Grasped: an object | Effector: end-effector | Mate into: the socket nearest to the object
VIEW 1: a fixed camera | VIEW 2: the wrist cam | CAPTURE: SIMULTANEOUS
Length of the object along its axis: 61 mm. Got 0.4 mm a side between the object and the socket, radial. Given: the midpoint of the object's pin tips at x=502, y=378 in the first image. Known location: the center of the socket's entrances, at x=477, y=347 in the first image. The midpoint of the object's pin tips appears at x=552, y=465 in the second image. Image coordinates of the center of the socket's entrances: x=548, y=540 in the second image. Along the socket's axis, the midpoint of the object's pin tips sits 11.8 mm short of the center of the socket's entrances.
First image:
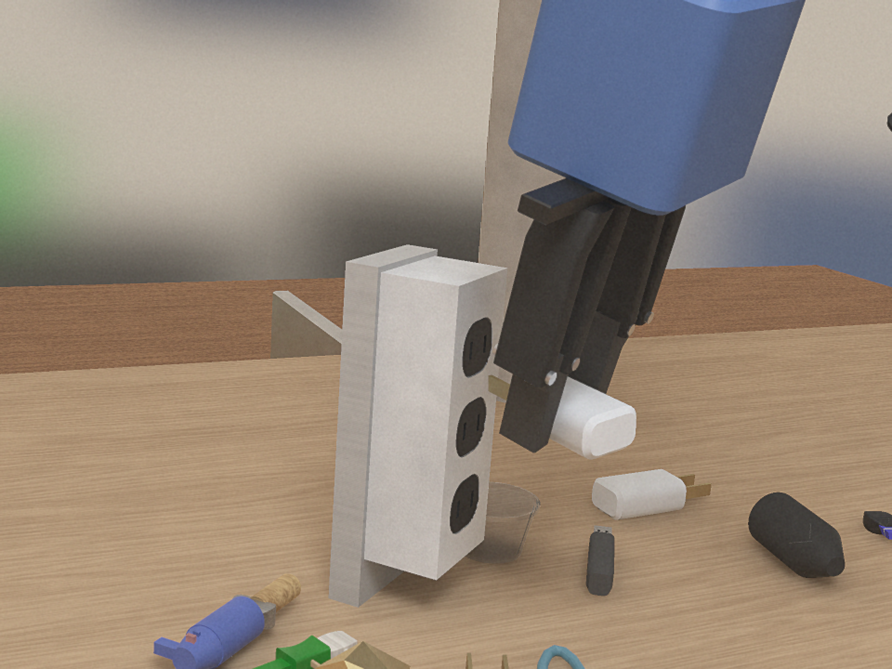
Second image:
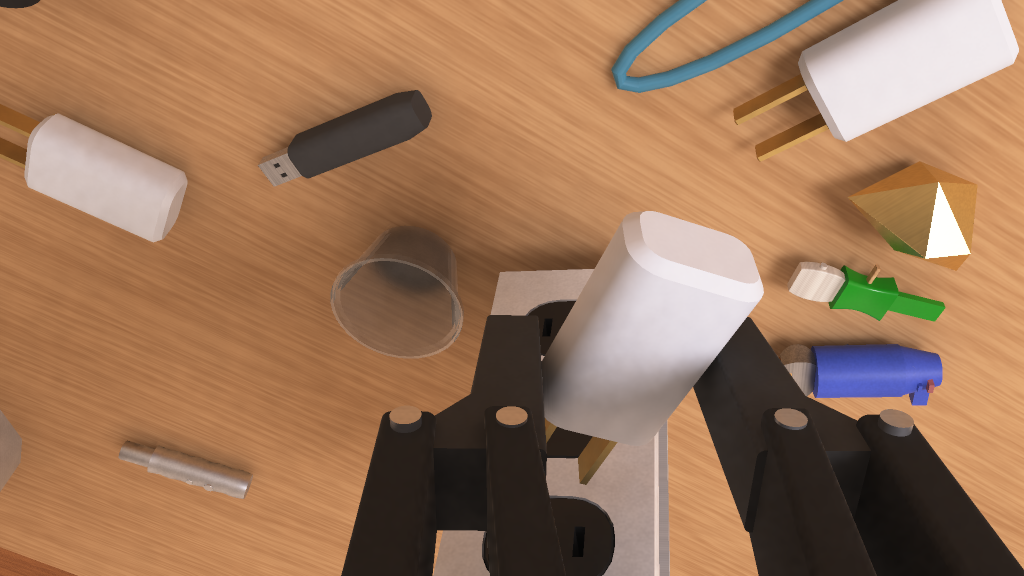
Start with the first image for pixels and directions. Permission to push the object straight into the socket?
Not yet. Tilt the object's rear end 10° toward the top of the picture and 27° away from the viewer, pivoting on its tip. Turn it 7° clockwise, as seen from its rear end. Move the object 9.9 mm toward the top of the picture and 1.5 mm toward the viewer. Then push it straight in.
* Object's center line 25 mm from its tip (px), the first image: x=544, y=400
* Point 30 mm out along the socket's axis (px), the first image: x=551, y=361
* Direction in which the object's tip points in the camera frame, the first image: [-0.57, -0.28, 0.77]
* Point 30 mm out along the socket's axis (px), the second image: x=528, y=447
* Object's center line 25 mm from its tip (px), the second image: x=603, y=389
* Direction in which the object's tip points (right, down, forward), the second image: [-0.35, 0.70, 0.63]
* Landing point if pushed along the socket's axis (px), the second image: x=559, y=500
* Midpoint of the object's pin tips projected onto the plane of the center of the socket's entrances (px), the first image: x=474, y=373
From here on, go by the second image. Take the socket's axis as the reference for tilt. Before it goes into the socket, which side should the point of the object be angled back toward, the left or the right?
It should be angled back toward the right.
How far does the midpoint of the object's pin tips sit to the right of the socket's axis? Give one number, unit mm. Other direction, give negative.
3.9
